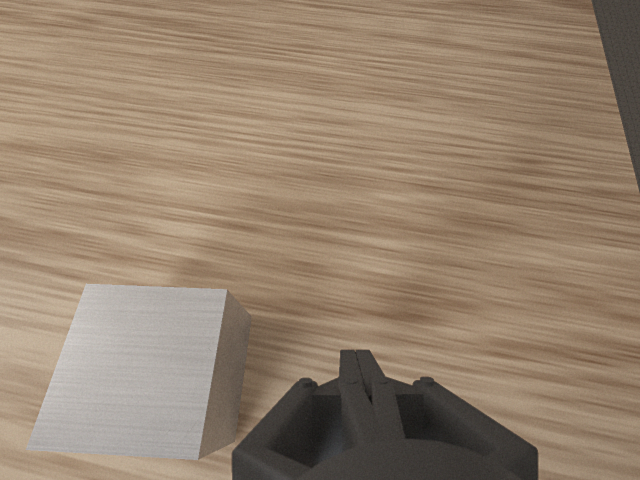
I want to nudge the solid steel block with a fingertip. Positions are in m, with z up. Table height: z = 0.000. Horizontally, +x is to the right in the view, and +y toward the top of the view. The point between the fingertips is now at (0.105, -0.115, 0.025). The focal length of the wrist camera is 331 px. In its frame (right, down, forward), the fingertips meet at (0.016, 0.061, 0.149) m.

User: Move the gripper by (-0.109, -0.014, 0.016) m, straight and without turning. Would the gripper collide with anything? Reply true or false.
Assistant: true

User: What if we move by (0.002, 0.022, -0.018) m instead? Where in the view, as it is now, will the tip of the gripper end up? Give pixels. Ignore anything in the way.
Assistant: (353, 332)
